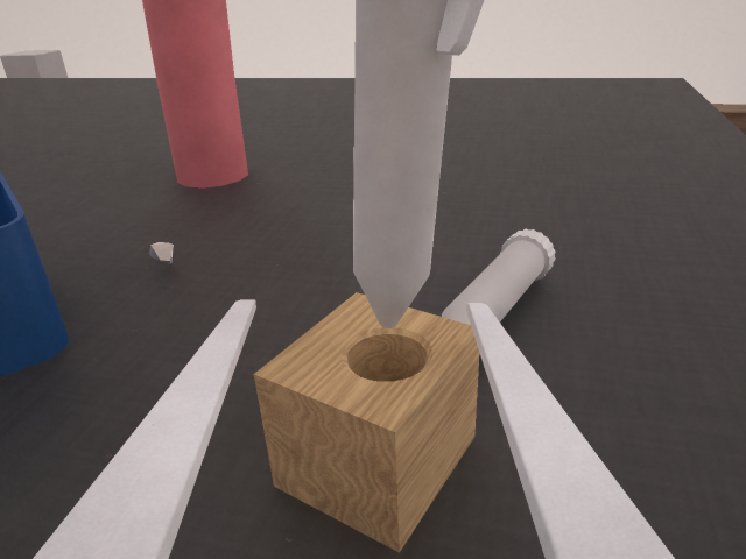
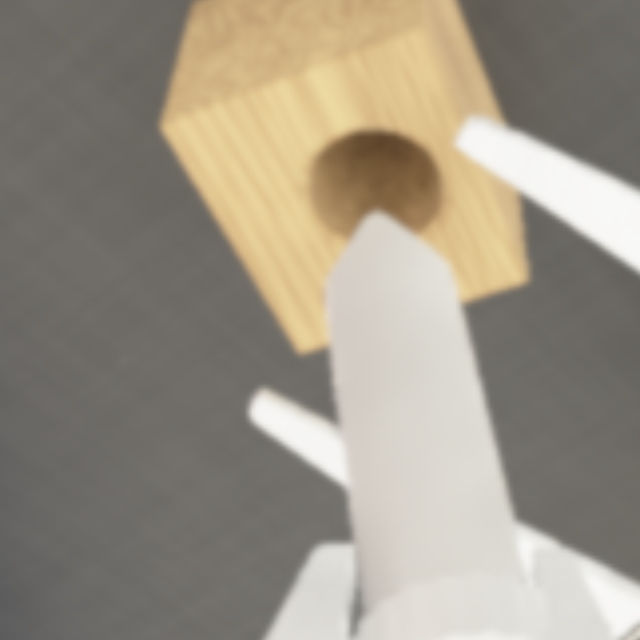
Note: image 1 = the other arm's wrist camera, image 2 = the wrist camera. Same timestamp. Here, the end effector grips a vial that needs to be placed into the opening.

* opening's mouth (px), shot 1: (386,352)
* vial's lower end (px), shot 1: (388,322)
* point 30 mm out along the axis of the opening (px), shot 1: (383,272)
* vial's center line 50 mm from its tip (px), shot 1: (396,178)
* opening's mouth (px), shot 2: (375,195)
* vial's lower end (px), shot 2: (377,226)
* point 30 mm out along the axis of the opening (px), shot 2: (372,288)
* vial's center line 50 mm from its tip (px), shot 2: (410,402)
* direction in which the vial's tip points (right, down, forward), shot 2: [-0.16, -0.71, 0.68]
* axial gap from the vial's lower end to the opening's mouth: 11.7 mm
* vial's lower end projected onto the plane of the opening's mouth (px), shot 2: (378,192)
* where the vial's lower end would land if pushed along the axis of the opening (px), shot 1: (389,352)
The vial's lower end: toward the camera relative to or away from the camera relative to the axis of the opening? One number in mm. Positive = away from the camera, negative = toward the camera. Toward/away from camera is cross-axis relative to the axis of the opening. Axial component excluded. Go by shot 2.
-0.7
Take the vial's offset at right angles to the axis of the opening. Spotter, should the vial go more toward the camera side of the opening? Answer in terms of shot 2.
No
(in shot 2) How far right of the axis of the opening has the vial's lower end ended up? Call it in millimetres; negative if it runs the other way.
+0.5
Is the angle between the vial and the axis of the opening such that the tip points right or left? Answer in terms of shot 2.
left
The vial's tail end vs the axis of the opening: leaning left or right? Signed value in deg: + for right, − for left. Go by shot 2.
+7
